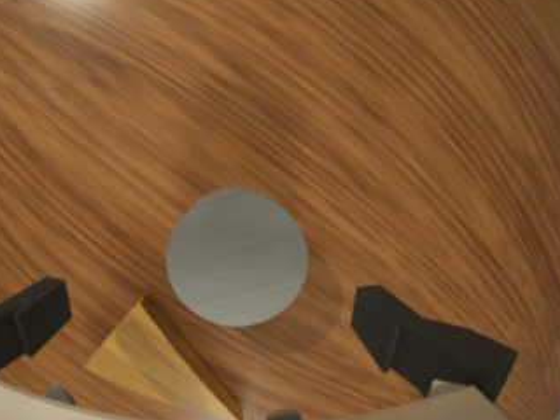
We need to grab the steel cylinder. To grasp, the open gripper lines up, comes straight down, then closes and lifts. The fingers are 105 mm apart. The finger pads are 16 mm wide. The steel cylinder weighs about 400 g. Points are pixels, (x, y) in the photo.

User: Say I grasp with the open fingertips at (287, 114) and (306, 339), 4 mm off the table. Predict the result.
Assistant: It slips out as the fingers close.
